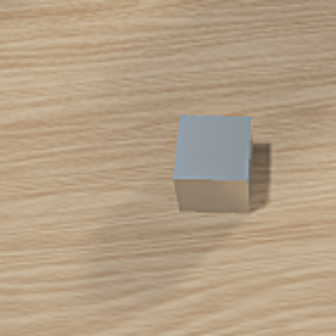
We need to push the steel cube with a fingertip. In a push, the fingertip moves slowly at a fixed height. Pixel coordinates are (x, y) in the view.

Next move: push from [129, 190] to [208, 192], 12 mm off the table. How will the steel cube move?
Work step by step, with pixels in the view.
In the view, it goes mostly right.
The center of mass is at [215, 164].
The push's line passes below the center of mass.
Pushing right, below the center of mass, turns it counterclockwise.
Answer: It slides, and turns counterclockwise by about 45° (seen from above).
